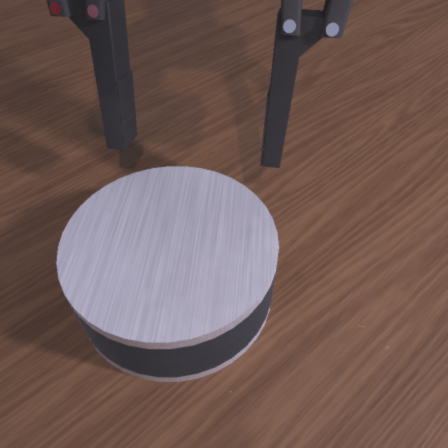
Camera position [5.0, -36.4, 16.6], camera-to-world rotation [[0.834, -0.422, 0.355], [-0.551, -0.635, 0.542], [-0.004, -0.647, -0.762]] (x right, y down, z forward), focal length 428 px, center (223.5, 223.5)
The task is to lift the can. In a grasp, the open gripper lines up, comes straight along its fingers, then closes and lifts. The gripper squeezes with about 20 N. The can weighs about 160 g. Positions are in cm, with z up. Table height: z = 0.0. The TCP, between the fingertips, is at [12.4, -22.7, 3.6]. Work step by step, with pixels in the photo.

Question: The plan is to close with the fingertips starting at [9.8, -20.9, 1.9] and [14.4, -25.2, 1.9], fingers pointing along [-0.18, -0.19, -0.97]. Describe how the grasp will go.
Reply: Open fingertips: [134, 176] and [258, 191]
Their height above the table: 1.9 cm
Way in: clear.
The fingers overlap it by 1.0 cm from their tips.
They only catch its edge, so the first finger pushes it aside.
Answer: A finger catches its edge, and pushes it aside.
